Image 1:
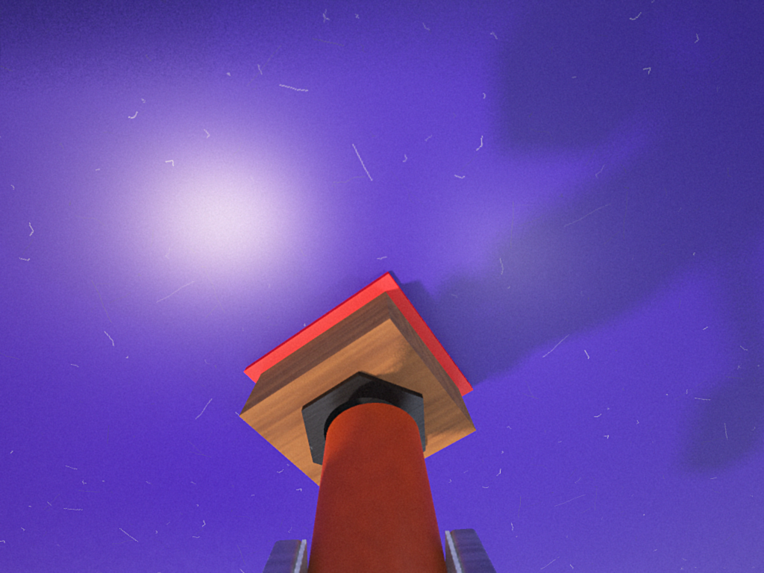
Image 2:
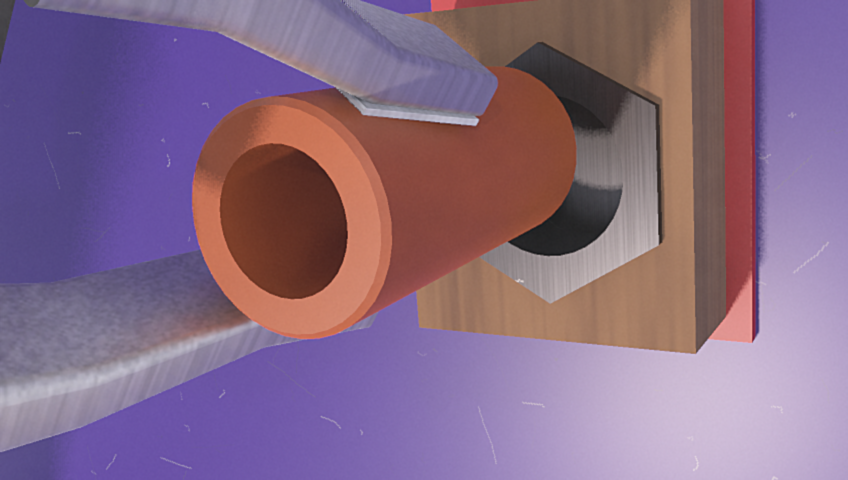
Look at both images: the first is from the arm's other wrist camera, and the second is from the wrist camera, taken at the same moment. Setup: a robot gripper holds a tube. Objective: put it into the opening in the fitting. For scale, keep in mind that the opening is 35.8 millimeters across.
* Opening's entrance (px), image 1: [366, 431]
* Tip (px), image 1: [373, 439]
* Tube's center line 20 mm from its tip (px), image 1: [374, 492]
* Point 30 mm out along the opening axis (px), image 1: [366, 503]
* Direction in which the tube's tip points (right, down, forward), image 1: [-0.05, -0.37, 0.93]
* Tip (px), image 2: [496, 151]
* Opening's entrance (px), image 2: [543, 176]
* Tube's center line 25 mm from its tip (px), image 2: [440, 170]
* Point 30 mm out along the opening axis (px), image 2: [482, 200]
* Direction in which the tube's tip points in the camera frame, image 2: [0.48, -0.23, 0.85]
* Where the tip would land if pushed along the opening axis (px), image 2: [520, 144]
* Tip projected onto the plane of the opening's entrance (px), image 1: [372, 415]

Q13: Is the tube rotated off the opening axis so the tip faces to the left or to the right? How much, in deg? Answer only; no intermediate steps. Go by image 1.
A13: 0 degrees

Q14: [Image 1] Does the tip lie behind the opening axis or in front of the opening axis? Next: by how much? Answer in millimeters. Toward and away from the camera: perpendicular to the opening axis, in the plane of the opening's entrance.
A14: In front, 8 mm

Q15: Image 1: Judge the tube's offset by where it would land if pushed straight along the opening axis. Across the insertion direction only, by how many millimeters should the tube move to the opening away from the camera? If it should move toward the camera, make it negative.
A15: +8 mm

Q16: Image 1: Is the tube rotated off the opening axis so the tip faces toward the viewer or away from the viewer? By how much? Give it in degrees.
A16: Toward, 1 degree

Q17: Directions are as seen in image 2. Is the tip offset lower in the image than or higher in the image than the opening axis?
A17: Higher

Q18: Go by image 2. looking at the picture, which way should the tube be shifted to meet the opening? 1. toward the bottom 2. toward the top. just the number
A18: 1
